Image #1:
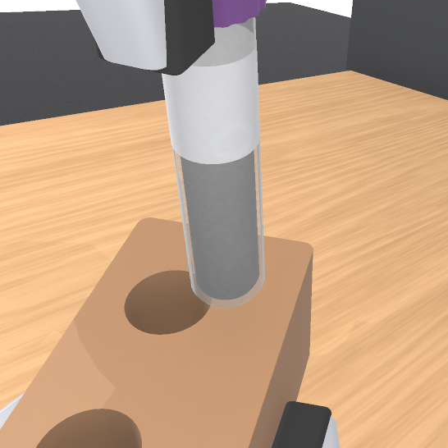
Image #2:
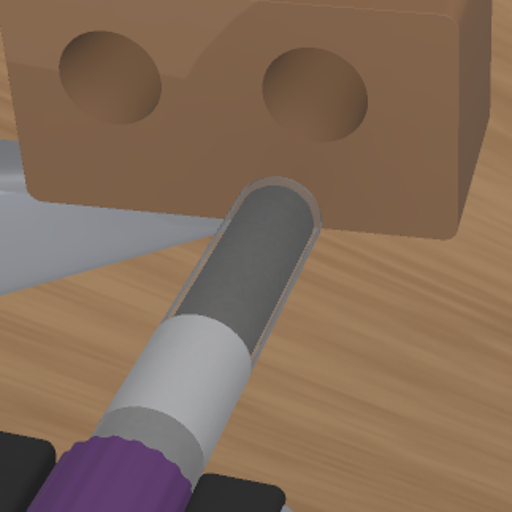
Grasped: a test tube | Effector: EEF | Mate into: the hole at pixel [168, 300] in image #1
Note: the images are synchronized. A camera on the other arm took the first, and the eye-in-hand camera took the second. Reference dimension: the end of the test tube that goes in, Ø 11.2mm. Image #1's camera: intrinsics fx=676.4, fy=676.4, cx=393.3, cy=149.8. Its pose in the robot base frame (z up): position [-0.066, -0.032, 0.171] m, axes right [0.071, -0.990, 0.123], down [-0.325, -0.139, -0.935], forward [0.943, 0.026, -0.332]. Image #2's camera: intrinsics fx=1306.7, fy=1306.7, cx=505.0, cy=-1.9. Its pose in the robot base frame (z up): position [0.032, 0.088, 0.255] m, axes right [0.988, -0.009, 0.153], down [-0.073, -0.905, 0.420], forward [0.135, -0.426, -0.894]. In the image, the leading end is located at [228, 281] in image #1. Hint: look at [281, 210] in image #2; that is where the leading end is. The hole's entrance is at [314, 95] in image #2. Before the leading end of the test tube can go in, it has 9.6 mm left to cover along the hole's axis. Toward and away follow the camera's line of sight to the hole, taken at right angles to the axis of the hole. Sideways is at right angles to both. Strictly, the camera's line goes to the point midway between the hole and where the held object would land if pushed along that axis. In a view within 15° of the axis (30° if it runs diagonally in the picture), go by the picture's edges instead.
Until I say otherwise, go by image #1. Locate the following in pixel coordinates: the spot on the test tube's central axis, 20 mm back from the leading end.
[220, 184]

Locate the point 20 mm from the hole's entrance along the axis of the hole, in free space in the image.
[155, 211]

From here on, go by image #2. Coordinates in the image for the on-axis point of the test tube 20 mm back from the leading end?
[227, 309]

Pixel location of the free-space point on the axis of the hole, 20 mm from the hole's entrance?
[269, 179]

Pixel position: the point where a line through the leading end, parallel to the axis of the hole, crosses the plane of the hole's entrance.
[302, 169]

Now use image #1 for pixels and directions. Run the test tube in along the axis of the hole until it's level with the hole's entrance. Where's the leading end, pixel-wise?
[231, 322]

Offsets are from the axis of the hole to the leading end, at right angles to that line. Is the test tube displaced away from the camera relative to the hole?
No

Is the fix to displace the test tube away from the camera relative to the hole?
Yes

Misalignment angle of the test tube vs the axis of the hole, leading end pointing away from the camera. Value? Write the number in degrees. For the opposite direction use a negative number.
1

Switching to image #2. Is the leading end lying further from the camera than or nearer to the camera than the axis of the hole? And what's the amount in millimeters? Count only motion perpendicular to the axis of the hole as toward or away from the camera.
Further, 11 mm

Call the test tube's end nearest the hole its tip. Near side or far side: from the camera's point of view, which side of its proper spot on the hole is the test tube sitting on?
Far side
